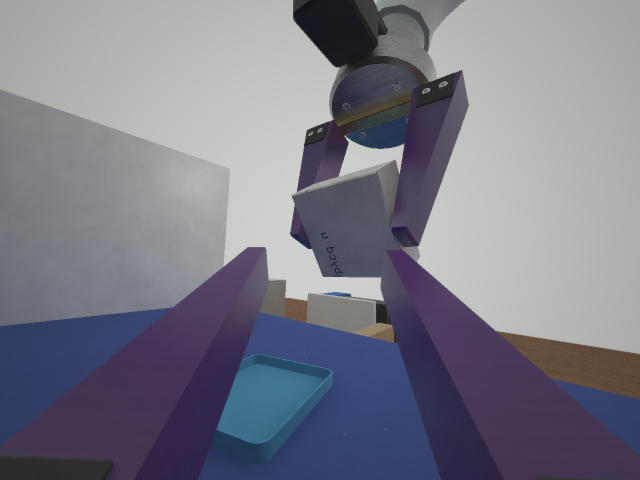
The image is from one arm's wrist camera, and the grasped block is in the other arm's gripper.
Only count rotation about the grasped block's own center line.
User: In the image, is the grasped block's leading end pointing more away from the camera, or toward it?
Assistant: toward
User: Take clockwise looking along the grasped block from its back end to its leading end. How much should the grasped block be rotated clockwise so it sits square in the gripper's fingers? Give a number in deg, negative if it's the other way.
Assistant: -4
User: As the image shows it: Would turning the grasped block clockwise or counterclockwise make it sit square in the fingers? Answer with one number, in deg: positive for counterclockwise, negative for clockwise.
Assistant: -4
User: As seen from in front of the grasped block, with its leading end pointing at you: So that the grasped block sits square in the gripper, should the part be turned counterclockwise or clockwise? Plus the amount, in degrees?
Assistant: clockwise, 4°
